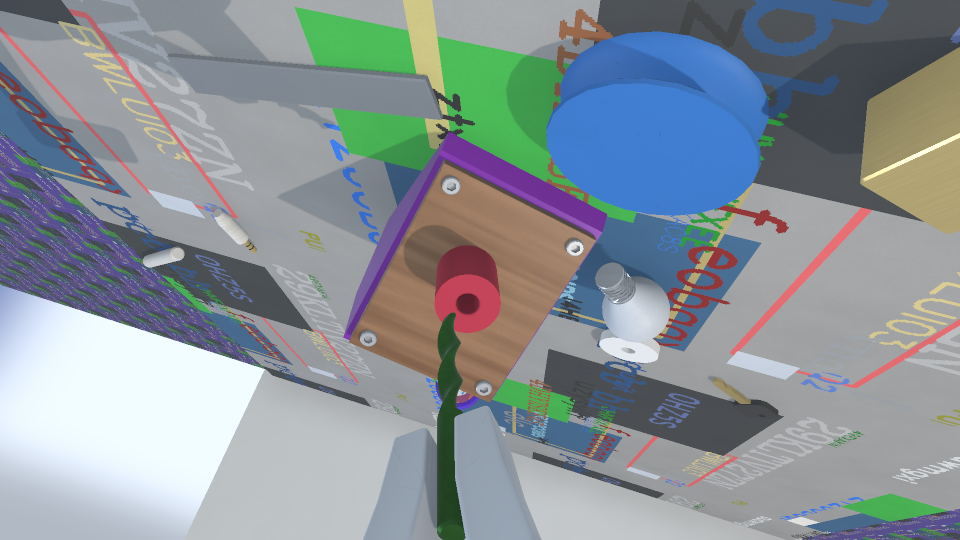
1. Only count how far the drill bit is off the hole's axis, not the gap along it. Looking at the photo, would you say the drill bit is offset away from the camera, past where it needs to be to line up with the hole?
No

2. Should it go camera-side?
No.

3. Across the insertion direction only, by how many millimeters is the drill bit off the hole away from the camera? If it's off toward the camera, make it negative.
-13.8 mm

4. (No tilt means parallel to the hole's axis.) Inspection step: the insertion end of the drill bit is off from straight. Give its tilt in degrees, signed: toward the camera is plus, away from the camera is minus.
4°

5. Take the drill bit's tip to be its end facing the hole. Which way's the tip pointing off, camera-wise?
Toward the camera.

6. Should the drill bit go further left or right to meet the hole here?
right

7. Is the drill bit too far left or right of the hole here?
left
